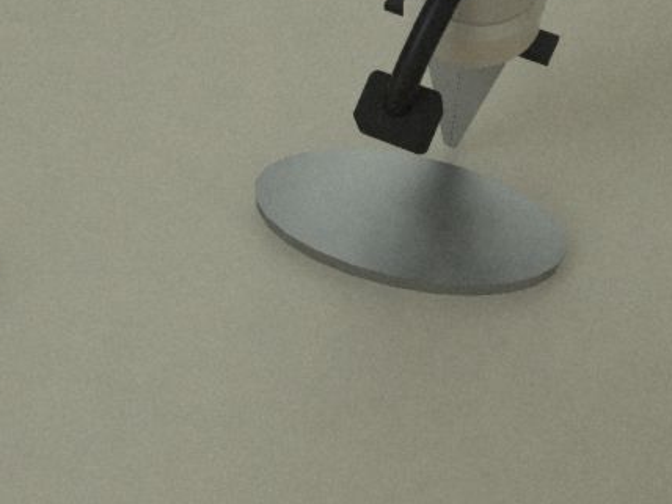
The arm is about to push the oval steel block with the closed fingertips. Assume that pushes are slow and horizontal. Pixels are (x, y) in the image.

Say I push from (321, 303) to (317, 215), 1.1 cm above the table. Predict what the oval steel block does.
It slides, and turns clockwise by about 15° (seen from above).

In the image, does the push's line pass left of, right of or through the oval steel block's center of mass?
Left of it

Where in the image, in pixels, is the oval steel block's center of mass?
(407, 220)

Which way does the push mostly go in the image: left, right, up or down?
up
